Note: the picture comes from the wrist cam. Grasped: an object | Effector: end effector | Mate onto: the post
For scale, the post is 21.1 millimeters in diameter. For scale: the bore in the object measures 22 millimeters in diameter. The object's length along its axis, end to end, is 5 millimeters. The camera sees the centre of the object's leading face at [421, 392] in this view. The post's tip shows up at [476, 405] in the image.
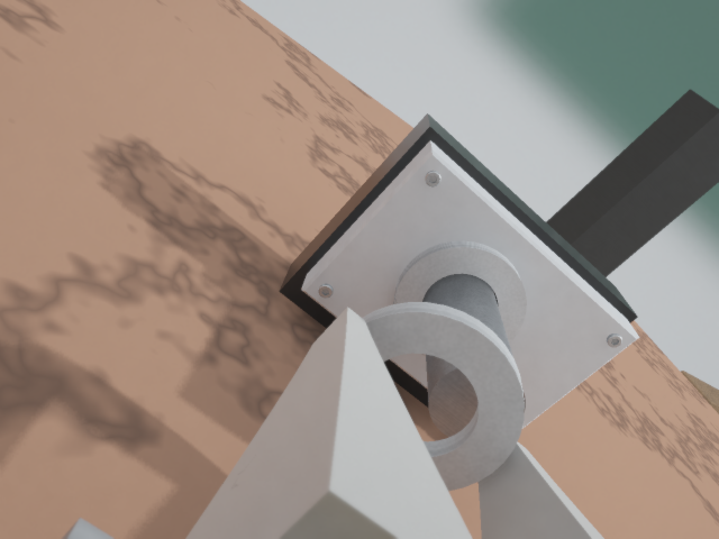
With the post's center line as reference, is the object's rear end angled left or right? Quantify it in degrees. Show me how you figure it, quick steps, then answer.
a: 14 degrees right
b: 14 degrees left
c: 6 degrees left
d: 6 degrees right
Leading end at [421, 392]
10 mm back along its center line: [416, 420]
If it were straight, that would be at [422, 425]
The difference has a component of 5.9 px left
At about 5.59 px/mm, that's 5.9 / 5.59 = 1.1 mm
Its rear end leans asin(1.1 / 10) = 6° that way, so its leading end points right
Final answer: c

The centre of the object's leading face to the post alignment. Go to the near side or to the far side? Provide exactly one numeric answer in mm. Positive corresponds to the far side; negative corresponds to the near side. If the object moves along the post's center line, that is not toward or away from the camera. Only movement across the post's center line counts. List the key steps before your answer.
Leading end at [421, 392], post at [476, 405]
Gap along the axis ≈ 12.4 mm
Pushed straight on, it lands at [420, 358]
Its miss has a component of 51.8 px to the near side
Scale that way ≈ 3.89 px/mm
Offset = 51.8 / 3.89 = 13.3 mm
Final answer: +13.3

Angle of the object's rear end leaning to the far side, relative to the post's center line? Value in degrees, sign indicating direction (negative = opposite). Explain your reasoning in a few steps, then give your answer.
Leading end at [421, 392]
10 mm back along its center line: [416, 420]
If it were straight, that would be at [422, 425]
The difference has a component of 4.9 px to the near side
At about 4.56 px/mm, that's 4.9 / 4.56 = 1.1 mm
Its rear end leans asin(1.1 / 10) = 6° that way, so its leading end points to the far side
Final answer: -6
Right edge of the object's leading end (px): [522, 389]
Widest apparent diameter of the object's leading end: 197 px
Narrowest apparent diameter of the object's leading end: 171 px
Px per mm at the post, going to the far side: 3.8
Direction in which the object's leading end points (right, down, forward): [0.19, -0.31, 0.93]
